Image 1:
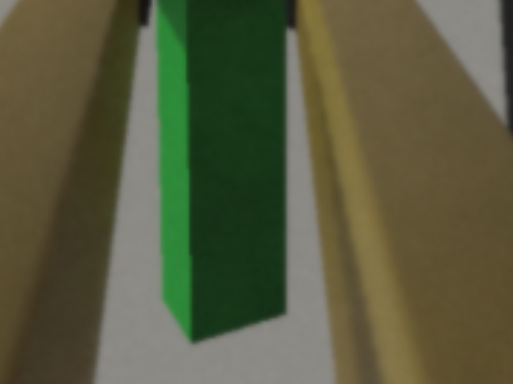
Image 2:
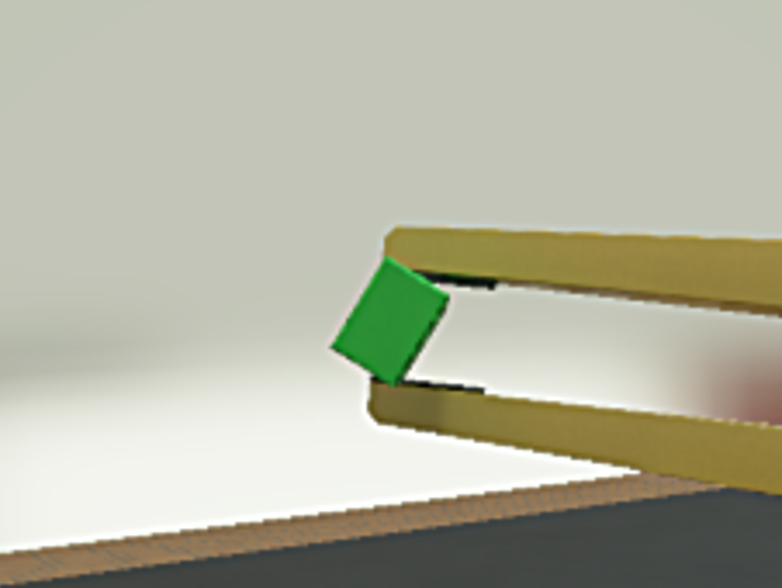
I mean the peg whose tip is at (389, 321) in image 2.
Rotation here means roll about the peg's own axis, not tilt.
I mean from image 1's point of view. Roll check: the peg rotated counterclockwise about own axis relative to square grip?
Yes

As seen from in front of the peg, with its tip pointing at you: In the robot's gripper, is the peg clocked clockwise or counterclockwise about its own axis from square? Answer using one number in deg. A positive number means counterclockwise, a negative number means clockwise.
-25.5
